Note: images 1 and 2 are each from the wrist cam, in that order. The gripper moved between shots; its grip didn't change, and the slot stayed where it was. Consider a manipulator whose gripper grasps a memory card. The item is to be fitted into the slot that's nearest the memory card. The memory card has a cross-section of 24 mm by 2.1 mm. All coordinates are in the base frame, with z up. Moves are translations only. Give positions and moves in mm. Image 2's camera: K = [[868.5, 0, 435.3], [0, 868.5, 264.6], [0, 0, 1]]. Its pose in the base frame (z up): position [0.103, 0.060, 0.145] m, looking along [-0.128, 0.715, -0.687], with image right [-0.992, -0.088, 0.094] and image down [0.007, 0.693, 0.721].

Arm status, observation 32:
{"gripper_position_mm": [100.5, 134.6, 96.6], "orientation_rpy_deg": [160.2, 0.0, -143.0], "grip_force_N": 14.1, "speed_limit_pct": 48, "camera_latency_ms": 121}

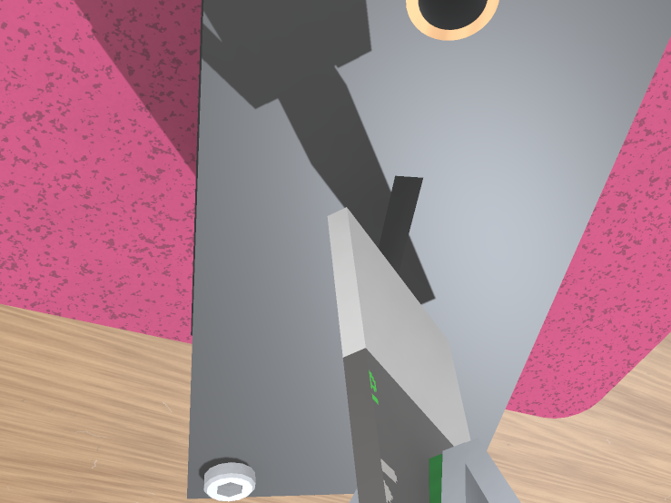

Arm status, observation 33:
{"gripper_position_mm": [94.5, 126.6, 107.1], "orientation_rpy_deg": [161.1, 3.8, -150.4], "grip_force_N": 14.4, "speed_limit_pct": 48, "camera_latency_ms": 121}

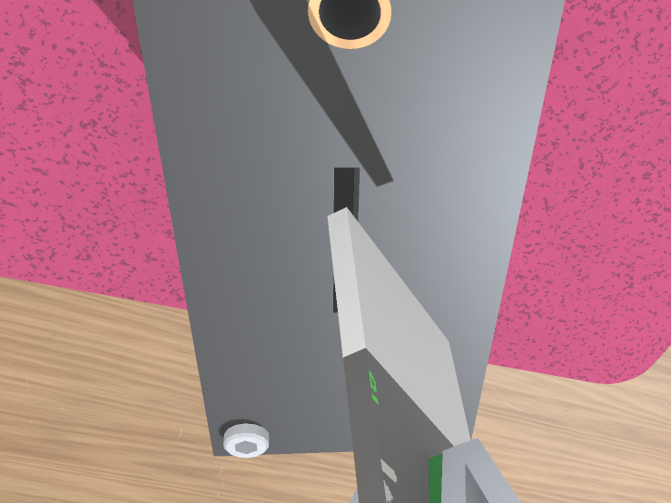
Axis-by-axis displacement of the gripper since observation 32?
[-6.0, -8.0, 10.5]

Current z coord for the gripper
107.1 mm
